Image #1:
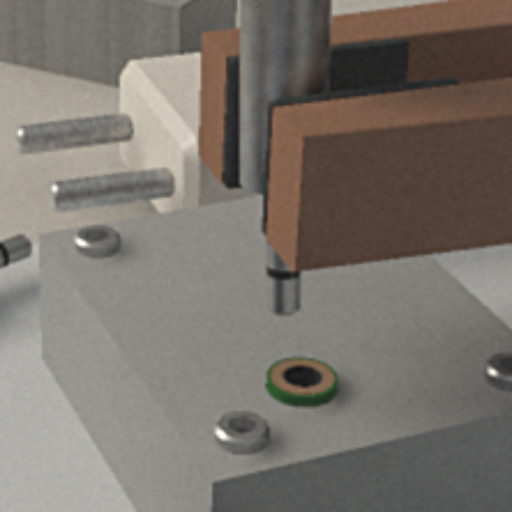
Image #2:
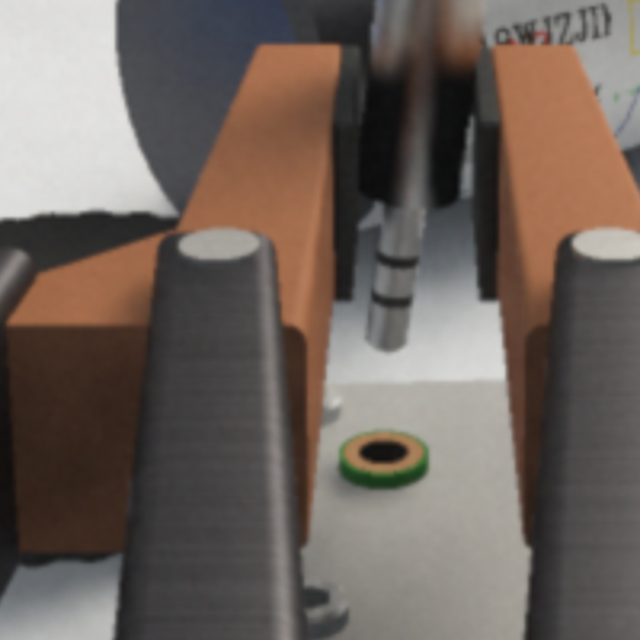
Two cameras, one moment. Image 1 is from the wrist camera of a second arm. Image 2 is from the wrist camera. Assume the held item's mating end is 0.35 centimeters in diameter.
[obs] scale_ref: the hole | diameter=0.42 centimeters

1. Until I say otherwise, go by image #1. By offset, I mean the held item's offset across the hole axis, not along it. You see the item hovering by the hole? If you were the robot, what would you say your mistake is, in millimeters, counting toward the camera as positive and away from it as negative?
+1 mm

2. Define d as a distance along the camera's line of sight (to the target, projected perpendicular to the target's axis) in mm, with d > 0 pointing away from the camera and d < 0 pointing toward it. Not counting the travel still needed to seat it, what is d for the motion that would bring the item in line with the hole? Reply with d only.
1

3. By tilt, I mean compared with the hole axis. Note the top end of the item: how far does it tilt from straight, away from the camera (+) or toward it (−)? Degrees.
7°

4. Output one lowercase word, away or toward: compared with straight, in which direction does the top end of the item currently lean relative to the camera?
away
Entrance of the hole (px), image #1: (302,376)
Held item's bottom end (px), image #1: (283,311)
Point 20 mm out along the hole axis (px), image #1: (314,207)
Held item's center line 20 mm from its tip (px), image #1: (284,123)
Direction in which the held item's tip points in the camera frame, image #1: [0.02, 0.93, 0.36]
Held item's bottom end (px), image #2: (385,346)
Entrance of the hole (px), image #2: (383,452)
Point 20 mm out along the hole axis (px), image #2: (382,226)
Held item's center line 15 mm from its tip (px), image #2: (408,177)
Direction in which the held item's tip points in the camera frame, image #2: [-0.13, 0.96, 0.25]
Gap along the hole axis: 8 mm
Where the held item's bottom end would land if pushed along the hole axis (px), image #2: (385,437)
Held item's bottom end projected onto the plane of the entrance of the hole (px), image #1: (279,379)
